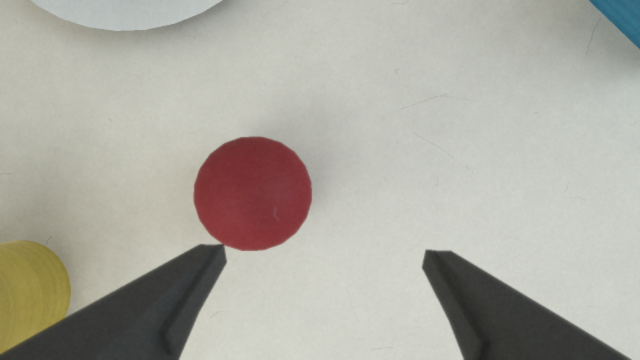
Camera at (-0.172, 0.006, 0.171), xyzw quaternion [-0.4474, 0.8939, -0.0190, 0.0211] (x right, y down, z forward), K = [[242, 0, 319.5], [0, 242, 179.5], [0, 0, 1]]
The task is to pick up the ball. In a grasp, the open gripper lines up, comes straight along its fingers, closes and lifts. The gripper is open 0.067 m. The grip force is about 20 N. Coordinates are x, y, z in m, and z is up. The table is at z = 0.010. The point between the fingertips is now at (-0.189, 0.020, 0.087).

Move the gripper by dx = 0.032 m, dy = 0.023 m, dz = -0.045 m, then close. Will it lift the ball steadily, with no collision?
Yes.
